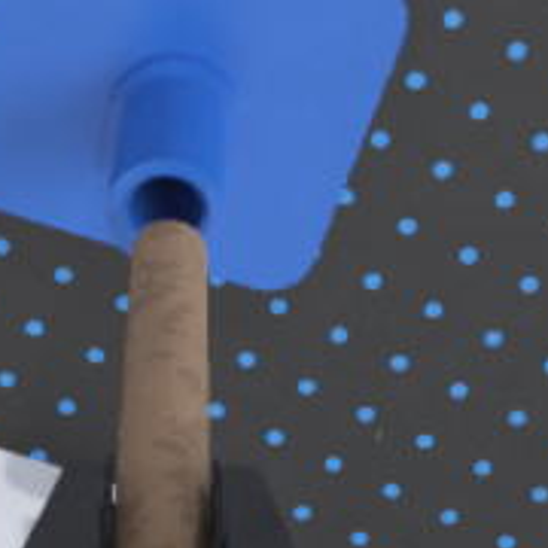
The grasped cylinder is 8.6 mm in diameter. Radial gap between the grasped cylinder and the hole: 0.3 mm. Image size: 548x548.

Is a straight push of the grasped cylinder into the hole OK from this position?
Not yet. Move the grasped cylinder 0.9 mm left and 0.7 mm to the near side. Then push it straight in.
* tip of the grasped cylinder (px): (169, 253)
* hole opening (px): (165, 214)
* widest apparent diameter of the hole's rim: 76 px
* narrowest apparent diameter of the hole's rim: 68 px
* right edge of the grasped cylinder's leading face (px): (206, 256)
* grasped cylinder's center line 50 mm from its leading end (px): (161, 520)
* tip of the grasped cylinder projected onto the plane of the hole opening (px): (172, 220)
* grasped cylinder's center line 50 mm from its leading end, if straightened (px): (146, 511)
